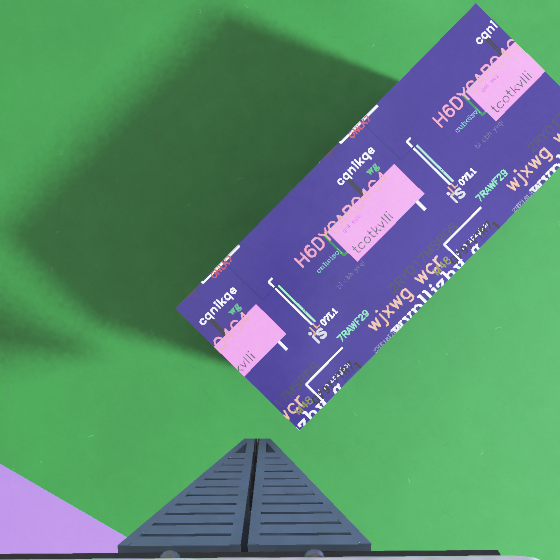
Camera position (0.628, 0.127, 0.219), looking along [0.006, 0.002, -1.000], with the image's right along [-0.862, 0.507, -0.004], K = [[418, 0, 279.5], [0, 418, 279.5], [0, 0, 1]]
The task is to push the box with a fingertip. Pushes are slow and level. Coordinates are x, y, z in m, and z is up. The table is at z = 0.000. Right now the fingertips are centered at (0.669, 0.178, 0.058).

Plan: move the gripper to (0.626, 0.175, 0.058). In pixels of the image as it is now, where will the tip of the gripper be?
(348, 380)

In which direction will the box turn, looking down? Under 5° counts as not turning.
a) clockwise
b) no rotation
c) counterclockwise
c

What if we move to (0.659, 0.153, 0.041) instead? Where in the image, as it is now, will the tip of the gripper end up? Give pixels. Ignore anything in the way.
(250, 364)

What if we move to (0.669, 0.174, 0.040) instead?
(255, 420)

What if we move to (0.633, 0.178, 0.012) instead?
(325, 371)

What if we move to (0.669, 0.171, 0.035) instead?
(252, 409)

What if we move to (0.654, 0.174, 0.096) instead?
(287, 457)

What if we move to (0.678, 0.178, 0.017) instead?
(246, 419)

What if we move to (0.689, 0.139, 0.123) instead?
(79, 456)
